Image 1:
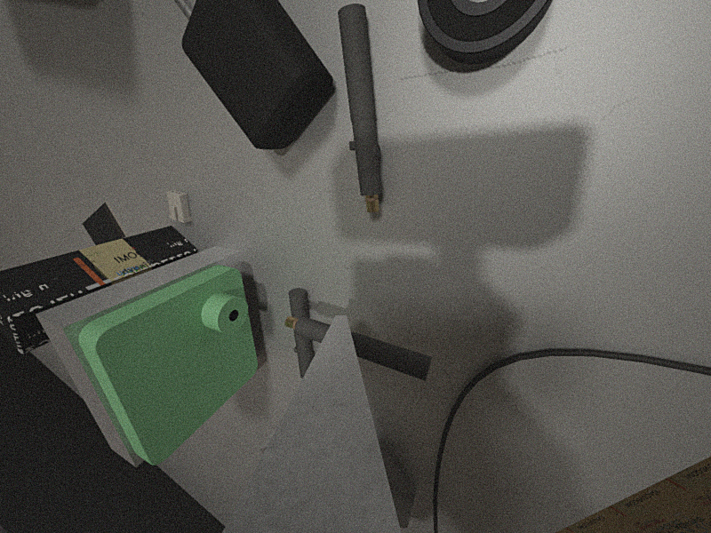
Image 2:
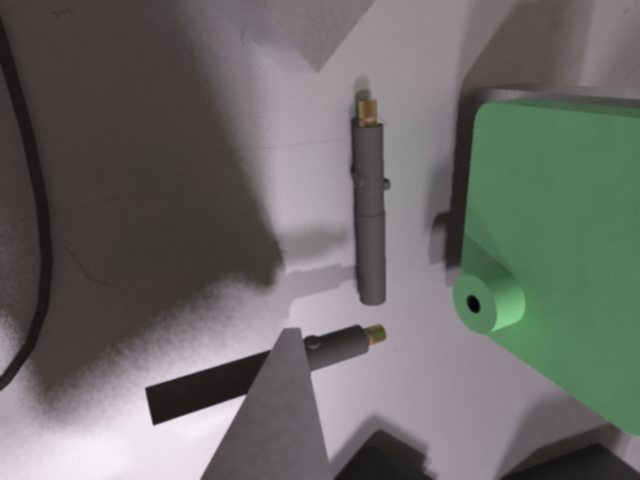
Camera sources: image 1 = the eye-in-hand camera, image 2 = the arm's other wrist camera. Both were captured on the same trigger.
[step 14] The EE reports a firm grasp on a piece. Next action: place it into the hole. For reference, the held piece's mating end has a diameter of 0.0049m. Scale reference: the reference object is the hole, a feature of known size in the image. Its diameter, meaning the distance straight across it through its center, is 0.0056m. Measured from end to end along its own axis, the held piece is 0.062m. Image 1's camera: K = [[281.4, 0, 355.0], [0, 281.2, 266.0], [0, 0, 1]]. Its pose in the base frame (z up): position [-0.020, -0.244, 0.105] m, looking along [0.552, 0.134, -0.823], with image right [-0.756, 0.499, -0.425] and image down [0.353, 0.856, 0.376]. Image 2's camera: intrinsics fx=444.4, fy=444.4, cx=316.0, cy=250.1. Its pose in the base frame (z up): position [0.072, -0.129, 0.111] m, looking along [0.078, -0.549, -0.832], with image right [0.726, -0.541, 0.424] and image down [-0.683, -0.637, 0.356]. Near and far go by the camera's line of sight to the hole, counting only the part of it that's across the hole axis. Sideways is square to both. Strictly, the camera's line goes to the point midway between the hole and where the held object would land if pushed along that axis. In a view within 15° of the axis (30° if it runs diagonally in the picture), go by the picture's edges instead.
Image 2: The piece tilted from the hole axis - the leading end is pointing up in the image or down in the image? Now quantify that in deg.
Down, 0.8°

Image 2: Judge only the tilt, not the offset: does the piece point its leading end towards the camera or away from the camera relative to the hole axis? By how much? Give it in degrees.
Away, 1.2°

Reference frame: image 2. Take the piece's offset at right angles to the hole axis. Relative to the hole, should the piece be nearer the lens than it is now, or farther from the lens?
Nearer

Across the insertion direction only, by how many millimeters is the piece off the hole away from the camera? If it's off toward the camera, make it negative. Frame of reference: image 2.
+5 mm
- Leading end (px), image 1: [288, 321]
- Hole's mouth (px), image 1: [233, 315]
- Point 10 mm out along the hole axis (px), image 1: [249, 320]
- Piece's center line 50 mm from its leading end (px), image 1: [396, 357]
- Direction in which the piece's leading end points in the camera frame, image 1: [-0.90, -0.20, 0.38]
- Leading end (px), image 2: [381, 332]
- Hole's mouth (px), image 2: [473, 304]
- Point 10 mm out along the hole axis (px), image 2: [446, 313]
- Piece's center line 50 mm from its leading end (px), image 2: [202, 389]
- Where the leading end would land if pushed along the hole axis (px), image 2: [462, 305]
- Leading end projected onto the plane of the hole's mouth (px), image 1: [239, 306]
